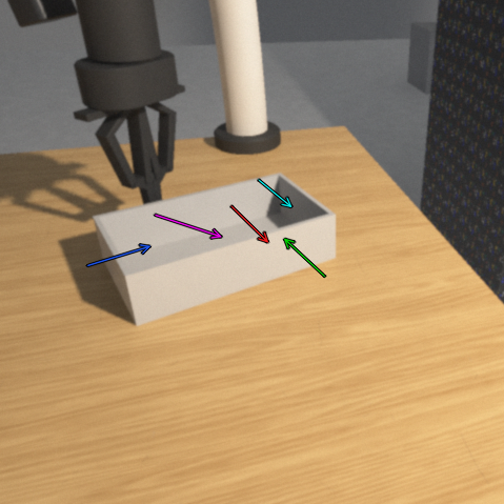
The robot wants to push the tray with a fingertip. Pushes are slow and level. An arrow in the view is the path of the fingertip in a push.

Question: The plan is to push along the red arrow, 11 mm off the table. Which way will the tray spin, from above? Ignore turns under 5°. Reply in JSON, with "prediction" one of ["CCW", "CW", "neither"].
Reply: {"prediction": "CW"}
